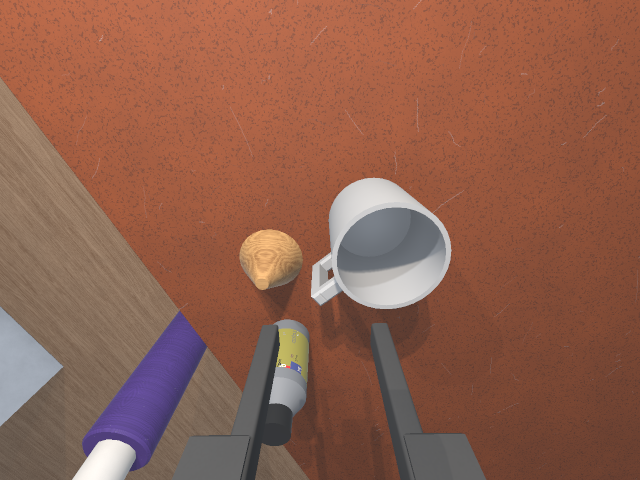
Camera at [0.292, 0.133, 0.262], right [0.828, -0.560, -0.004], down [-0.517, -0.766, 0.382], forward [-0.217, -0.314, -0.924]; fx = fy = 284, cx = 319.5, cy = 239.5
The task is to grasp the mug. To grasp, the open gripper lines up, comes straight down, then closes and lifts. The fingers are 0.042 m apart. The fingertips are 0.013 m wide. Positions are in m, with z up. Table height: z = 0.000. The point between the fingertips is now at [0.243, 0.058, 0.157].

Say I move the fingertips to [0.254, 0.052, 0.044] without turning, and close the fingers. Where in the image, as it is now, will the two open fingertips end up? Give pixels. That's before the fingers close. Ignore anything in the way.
[312, 238] and [363, 238]

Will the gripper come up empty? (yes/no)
no
